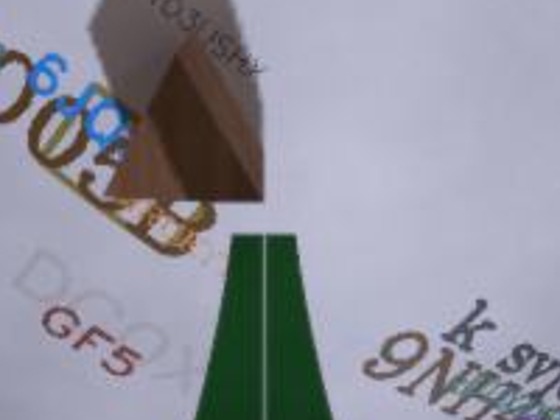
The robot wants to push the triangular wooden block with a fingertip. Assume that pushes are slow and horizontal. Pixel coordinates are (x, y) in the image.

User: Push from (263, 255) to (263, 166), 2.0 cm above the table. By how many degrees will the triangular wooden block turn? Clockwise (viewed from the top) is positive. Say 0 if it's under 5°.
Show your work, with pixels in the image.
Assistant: In the image, it goes mostly up.
The center of mass is at (188, 130). Projected to the push's height, it's at (184, 140).
The push's line passes right of the center of mass.
Pushing up, right of the center of mass, turns it counterclockwise.
Answer: -30
